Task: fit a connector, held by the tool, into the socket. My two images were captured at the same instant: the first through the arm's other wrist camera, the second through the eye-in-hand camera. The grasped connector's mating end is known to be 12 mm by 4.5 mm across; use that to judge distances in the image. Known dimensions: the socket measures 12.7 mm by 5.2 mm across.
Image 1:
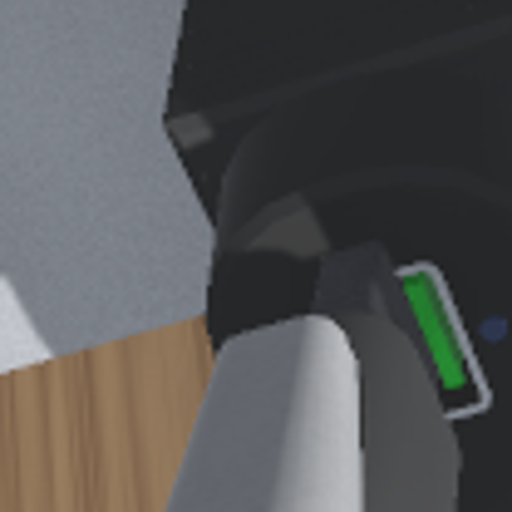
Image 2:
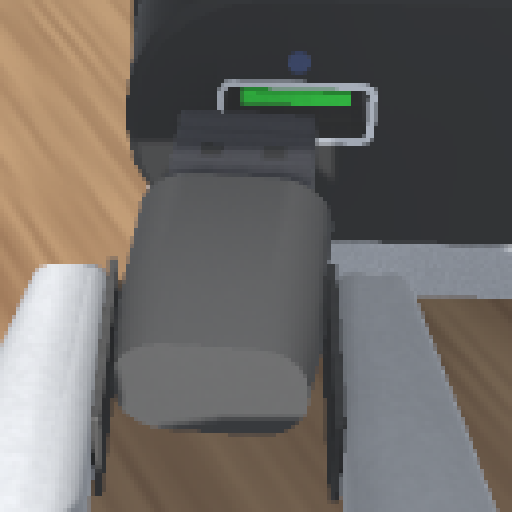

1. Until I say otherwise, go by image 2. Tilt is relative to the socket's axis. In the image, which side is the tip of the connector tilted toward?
Right
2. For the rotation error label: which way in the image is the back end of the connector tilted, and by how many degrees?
Left, 5°
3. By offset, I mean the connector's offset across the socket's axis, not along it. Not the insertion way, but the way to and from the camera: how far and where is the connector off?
1 mm too far from the camera
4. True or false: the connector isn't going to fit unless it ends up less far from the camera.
True
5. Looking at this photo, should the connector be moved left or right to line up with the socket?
It should be moved right.
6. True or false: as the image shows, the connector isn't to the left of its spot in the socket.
False
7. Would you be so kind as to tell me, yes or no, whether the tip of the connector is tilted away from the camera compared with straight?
No
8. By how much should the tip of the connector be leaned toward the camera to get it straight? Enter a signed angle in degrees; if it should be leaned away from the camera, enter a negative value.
-3°
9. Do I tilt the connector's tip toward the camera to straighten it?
No.
